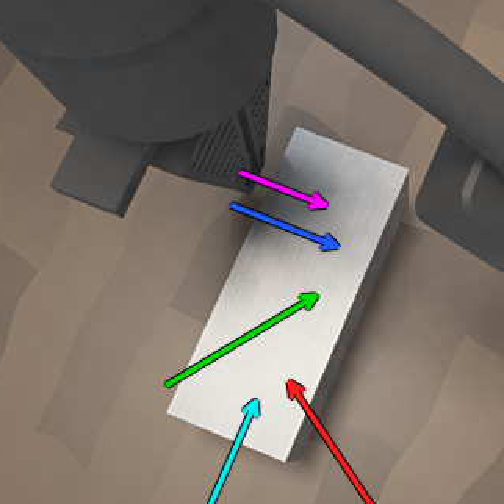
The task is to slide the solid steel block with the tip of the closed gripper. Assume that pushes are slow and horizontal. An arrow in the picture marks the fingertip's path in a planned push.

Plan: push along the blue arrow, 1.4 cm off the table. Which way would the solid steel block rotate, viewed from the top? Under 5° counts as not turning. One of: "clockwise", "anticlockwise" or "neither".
clockwise
